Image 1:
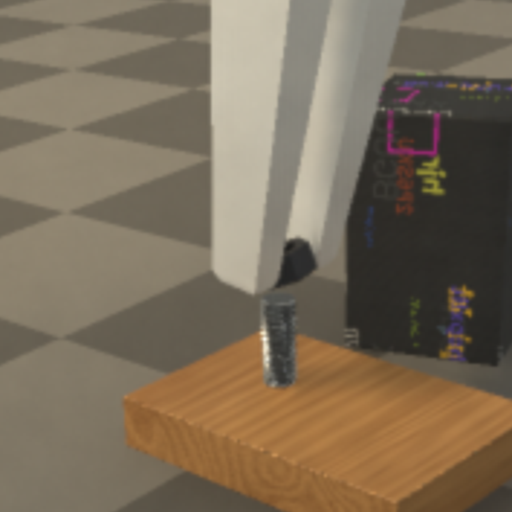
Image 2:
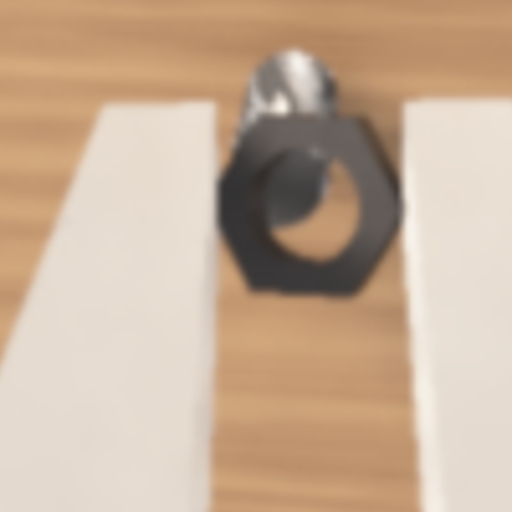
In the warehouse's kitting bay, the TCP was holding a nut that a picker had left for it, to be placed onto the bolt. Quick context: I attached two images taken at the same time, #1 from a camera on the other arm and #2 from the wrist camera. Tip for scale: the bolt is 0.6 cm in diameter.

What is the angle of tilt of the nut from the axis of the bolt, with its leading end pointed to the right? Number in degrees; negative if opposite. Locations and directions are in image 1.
+17.3
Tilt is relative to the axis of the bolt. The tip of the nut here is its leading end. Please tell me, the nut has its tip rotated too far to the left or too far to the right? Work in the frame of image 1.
Too far to the right.
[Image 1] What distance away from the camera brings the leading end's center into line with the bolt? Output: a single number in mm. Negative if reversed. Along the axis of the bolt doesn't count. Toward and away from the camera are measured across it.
-1.9
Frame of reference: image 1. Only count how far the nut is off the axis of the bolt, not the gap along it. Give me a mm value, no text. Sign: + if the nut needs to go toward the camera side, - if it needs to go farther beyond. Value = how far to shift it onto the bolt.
1.9
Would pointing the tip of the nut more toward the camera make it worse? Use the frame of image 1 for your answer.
Yes
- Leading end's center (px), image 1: [287, 277]
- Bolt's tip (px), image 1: [278, 297]
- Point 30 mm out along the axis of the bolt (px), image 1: [275, 123]
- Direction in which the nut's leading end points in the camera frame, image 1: [0.35, 0.89, 0.31]
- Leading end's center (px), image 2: [318, 200]
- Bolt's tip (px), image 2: [277, 182]
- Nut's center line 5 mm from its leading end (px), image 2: [302, 206]
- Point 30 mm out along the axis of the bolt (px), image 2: [238, 398]
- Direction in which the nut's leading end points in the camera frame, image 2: [0.20, 0.17, 0.96]
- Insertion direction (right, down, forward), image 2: [0.08, -0.11, 0.99]
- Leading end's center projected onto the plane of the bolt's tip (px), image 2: [320, 183]
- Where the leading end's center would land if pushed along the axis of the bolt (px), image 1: [287, 293]
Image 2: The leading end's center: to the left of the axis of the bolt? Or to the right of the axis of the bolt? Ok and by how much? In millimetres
Right, 2.5 mm
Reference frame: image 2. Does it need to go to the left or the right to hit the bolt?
left
